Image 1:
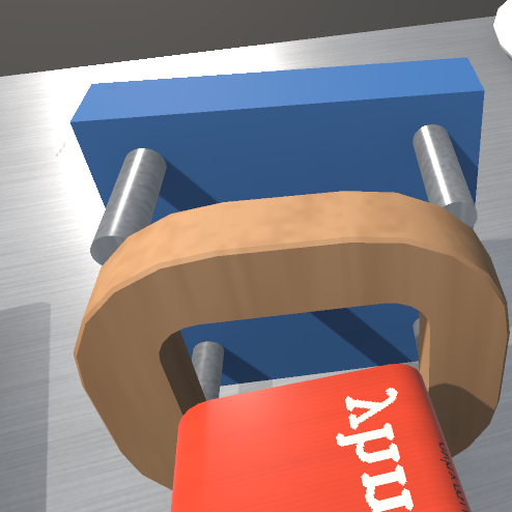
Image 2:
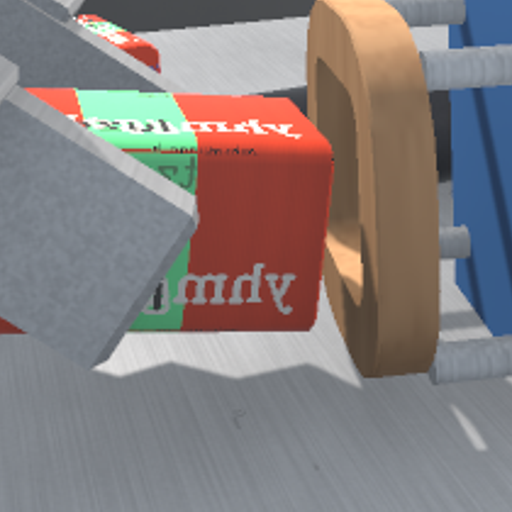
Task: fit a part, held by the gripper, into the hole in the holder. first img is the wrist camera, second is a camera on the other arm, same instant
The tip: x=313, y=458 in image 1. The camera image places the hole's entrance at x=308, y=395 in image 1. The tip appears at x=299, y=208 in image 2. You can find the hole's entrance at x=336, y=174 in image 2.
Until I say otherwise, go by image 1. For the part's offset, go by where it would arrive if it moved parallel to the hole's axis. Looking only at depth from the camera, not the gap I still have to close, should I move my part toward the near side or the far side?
Toward the near side.
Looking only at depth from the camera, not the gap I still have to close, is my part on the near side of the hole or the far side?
It's on the far side.
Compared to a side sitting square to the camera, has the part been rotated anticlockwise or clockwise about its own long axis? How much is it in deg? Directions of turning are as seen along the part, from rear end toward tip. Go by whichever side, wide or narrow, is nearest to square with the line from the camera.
Anticlockwise, 0.1 deg
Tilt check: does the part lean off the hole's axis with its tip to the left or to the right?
Left
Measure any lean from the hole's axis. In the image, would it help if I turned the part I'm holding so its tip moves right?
Yes
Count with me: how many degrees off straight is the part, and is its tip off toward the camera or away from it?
8.9 degrees, away from the camera.
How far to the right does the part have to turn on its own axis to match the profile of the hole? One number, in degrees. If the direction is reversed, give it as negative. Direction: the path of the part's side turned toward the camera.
-1.3
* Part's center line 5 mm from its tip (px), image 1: x=318, y=497
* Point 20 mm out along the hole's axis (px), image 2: x=196, y=186
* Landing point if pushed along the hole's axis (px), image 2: x=338, y=204
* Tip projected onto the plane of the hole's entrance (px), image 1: x=312, y=415
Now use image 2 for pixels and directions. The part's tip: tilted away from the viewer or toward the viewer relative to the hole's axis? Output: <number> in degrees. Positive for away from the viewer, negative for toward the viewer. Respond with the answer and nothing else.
8.7
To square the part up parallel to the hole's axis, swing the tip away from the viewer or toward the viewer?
Toward
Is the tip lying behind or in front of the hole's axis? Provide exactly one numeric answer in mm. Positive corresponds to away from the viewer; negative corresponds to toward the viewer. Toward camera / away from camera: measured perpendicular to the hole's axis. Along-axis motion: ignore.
1.5
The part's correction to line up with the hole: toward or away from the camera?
Toward
